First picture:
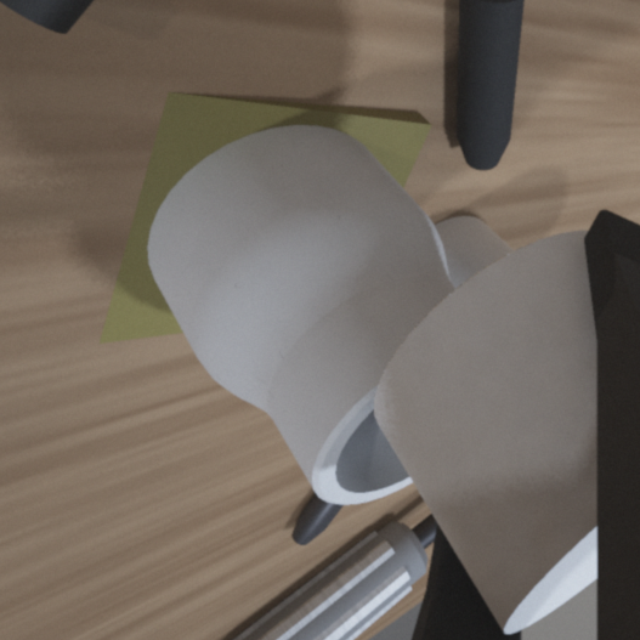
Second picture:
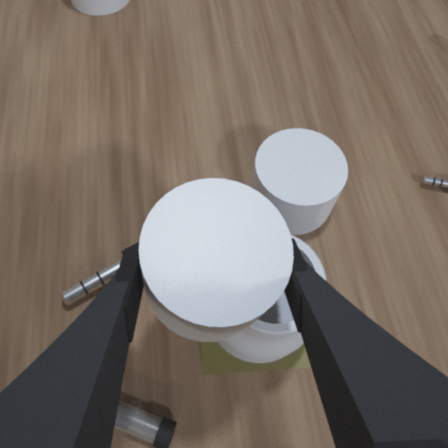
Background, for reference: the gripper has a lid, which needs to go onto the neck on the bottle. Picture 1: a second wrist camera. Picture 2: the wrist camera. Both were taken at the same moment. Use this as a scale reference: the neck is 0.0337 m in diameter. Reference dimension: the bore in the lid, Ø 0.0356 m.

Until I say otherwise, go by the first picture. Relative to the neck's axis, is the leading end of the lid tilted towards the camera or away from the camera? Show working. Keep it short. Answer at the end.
If it were straight, the lid would be seen about 64° from end-on
It's seen about 66° from end-on
Its back end leans 66 - 64 = 2° away from the camera, so its leading end points towards the camera
=> Towards
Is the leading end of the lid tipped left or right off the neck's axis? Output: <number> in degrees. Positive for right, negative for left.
3
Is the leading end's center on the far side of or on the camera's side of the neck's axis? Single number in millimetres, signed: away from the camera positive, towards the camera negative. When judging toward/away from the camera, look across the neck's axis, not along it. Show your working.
The first picture: leading end at (505, 337), neck at (422, 426)
The second picture: leading end at (207, 276), neck at (274, 279)
Let g be the gap along the axis, d the offset away from the first picture's camera, and s the offset to the right in the first picture
s ≈ 16.6 mm
In the first picture it looks -2.6 mm out along the axis: 0.91 g + 0.42 d - 0.04 s = -2.6
In the second picture it looks -10.0 mm out along the axis: 0.28 g + 0.95 d + 0.1 s = -10.0
Solving: g = 4.1 mm, d = -13.5 mm
=> -13.5
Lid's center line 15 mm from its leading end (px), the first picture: (572, 424)
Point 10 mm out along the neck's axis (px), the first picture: (459, 478)
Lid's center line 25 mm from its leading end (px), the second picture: (215, 252)
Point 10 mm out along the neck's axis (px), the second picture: (279, 271)
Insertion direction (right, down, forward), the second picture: [0.00, 0.41, 0.91]
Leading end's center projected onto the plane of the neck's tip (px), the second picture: (207, 279)
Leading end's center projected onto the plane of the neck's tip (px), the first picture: (488, 317)
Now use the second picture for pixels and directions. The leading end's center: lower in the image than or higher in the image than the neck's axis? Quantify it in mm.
0.0 mm
